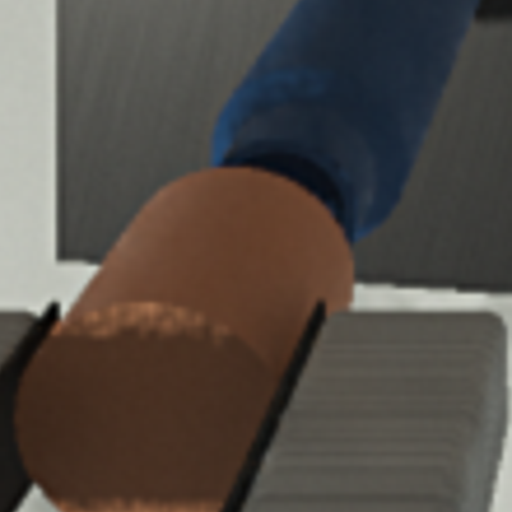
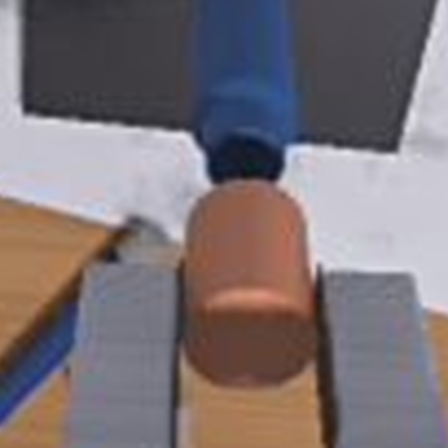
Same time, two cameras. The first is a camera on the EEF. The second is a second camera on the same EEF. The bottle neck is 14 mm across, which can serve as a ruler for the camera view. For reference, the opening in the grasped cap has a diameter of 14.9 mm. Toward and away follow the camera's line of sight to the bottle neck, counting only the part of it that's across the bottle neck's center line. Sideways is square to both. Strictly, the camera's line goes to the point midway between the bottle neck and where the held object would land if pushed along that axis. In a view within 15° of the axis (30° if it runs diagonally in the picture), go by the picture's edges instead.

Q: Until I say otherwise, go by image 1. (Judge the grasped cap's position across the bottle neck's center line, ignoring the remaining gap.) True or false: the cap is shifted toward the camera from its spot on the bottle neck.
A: True
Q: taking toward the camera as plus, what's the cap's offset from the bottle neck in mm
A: +1.2 mm
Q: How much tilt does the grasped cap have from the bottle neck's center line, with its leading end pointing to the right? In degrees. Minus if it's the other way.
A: +0.3
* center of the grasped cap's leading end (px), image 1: (239, 274)
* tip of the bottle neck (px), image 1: (281, 210)
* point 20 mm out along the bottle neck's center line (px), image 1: (230, 304)
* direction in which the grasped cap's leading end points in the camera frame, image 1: [0.00, -0.27, 0.96]
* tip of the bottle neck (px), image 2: (244, 164)
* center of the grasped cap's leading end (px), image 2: (245, 229)
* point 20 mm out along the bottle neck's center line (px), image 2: (247, 233)
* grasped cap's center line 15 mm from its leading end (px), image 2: (247, 289)
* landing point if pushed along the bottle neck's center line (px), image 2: (243, 170)
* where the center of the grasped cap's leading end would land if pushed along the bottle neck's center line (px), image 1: (281, 197)
